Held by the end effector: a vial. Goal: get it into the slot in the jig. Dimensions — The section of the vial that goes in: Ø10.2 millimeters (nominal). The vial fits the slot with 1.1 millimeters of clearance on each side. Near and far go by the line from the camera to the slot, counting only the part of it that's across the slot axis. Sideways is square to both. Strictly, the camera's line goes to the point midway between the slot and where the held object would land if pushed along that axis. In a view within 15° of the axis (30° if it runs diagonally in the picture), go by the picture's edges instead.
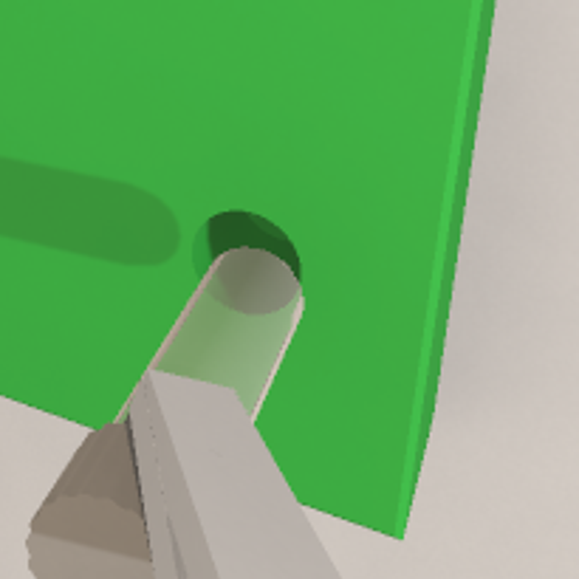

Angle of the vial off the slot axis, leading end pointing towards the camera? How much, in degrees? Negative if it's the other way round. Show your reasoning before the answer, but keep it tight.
If it were straight, the vial would be seen about 31° from end-on
It's seen about 31° from end-on
Its tail end leans 31 - 31 = 0°
Answer: 0
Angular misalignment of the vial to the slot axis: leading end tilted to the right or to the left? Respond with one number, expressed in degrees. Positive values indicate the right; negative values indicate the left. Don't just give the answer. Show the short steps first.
Leading end at (256,289)
30 mm back along its center line: (168,454)
If it were straight, that would be at (164,448)
The difference has a component of 5.9 px to the right
At about 12.72 px/mm, that's 5.9 / 12.72 = 0.5 mm
Its tail end leans asin(0.5 / 30) = 1° that way, so its leading end points to the left
Answer: -1
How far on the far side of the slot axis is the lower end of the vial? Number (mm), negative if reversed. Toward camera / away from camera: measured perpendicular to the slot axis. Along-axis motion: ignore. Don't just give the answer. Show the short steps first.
Leading end at (256,289), slot at (245,262)
Gap along the axis ≈ 7.7 mm
Pushed straight in, it lands at (274,258)
Its miss has a component of 19.9 px nearer to the camera
Scale that way ≈ 7.85 px/mm
Offset = 19.9 / 7.85 = 2.5 mm
Answer: -2.5
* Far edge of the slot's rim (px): (221,303)
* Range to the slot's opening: 14.9 cm
